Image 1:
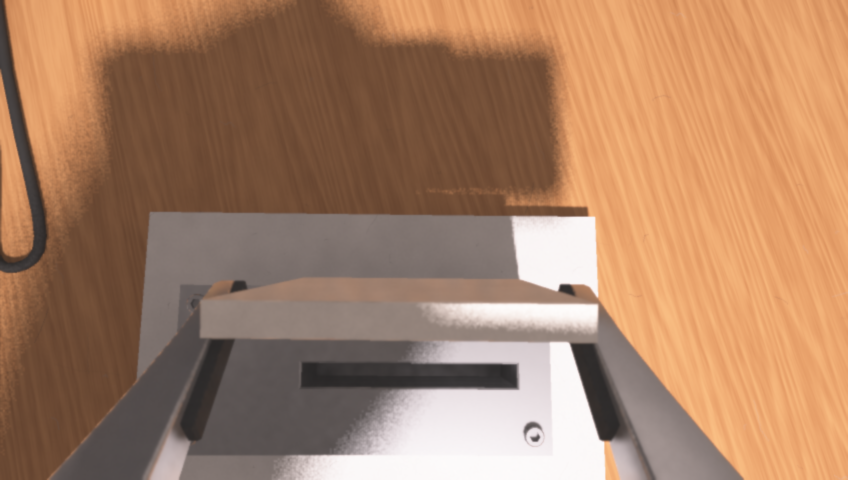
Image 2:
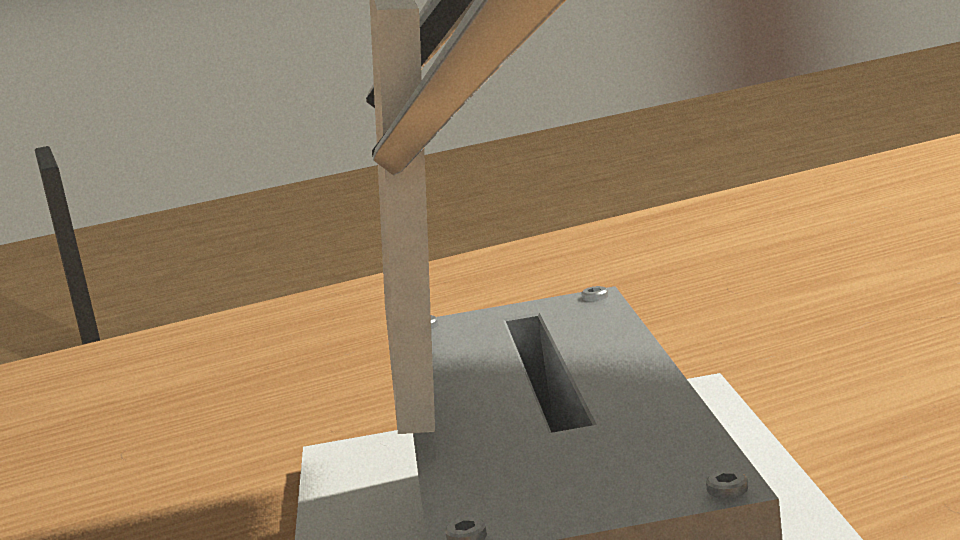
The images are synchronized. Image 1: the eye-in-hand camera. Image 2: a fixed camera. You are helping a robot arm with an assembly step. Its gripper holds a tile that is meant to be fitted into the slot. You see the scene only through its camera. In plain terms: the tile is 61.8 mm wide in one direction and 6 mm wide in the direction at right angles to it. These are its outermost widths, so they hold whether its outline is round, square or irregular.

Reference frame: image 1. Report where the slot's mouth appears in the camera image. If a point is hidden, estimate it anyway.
(409, 375)
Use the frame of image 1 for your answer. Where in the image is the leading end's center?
(412, 288)
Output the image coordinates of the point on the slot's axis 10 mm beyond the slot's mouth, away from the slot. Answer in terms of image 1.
(410, 380)
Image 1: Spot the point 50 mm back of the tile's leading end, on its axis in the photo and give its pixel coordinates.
(402, 308)
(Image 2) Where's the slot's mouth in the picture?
(543, 364)
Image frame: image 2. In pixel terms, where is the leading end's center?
(406, 361)
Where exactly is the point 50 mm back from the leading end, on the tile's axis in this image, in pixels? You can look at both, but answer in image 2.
(394, 89)
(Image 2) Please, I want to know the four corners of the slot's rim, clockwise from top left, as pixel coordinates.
(505, 319), (537, 313), (593, 424), (551, 431)
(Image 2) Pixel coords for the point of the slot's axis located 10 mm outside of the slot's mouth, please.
(536, 313)
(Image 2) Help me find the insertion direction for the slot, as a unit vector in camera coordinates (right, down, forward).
[0.14, 0.95, 0.27]
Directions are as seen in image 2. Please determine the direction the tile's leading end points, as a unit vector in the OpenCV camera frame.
[0.02, 0.95, 0.31]
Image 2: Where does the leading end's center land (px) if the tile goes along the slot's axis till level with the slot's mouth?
(411, 387)
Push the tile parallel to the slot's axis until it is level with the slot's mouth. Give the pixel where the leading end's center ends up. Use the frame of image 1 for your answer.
(411, 289)
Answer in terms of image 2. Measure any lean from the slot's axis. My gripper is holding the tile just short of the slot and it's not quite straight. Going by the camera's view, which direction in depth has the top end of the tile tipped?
Toward the camera
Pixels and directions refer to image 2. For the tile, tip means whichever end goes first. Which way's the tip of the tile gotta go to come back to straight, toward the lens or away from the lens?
Toward
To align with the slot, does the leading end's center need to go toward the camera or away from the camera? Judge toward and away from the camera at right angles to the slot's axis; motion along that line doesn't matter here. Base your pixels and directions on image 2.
Away
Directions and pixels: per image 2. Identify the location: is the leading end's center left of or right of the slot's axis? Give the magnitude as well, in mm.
Left, 24.7 mm
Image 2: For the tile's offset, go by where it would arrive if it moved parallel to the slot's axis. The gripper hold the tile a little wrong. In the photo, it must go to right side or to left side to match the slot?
Right side
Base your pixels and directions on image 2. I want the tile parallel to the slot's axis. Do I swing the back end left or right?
Left
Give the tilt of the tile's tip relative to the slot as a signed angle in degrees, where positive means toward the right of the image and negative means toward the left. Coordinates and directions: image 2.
-7°
